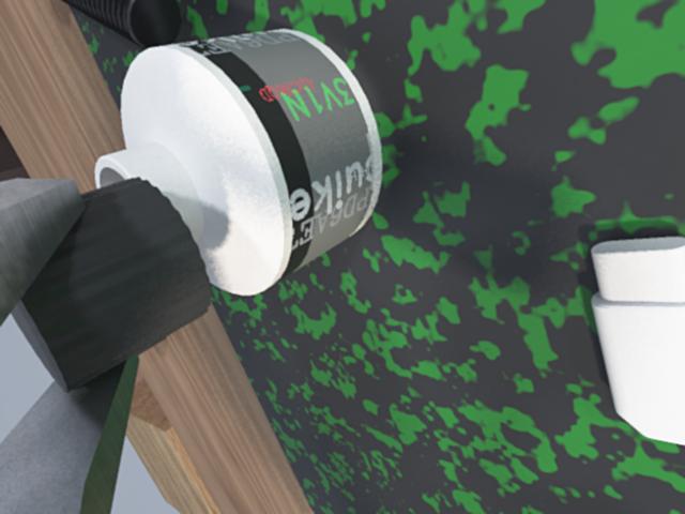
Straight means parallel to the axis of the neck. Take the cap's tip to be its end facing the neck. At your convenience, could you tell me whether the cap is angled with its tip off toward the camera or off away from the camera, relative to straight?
Toward

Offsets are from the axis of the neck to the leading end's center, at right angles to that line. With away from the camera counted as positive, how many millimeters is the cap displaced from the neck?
-18.8 mm

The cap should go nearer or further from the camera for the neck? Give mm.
Further, 18.8 mm.

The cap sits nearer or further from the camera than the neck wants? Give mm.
Nearer, 18.8 mm.

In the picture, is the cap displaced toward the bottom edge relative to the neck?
Yes
